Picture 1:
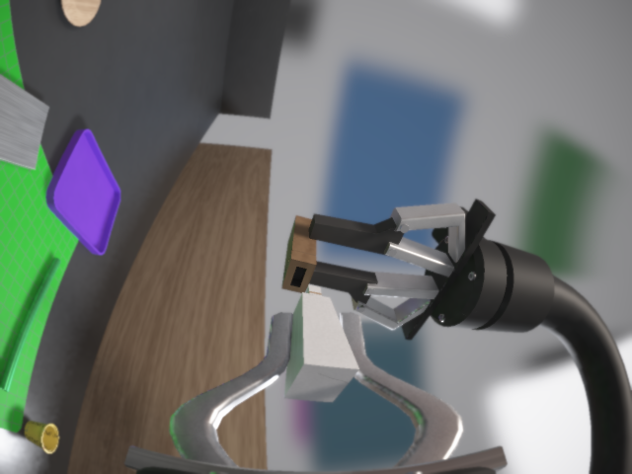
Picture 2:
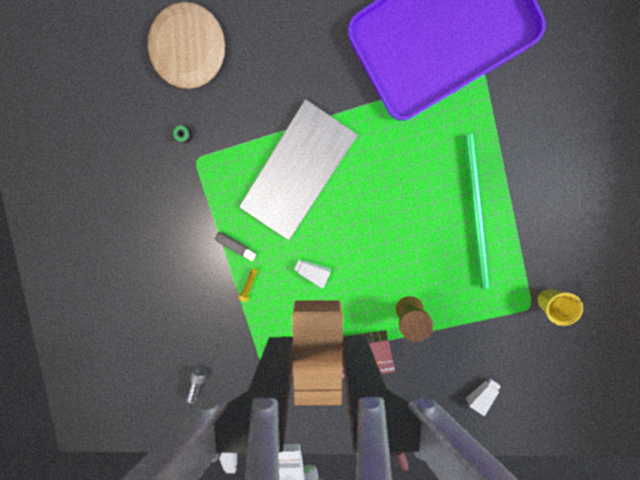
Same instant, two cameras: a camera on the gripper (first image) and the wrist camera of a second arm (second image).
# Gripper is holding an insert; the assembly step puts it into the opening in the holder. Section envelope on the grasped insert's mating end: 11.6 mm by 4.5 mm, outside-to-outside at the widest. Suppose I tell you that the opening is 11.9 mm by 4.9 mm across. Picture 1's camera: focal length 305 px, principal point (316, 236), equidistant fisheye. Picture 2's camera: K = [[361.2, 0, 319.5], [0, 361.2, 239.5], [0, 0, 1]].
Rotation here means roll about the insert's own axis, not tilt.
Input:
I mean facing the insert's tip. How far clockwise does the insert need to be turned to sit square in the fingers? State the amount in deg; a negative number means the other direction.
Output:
20

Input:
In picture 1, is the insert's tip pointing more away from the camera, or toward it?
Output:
away
